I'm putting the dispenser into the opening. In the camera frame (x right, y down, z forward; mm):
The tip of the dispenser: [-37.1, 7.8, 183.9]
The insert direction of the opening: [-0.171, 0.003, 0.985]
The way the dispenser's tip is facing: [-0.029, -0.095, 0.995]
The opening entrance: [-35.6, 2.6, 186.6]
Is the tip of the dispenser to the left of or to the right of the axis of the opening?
left
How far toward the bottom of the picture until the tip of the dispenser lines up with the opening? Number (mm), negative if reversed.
-5.2
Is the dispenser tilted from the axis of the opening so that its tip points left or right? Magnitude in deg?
8° right
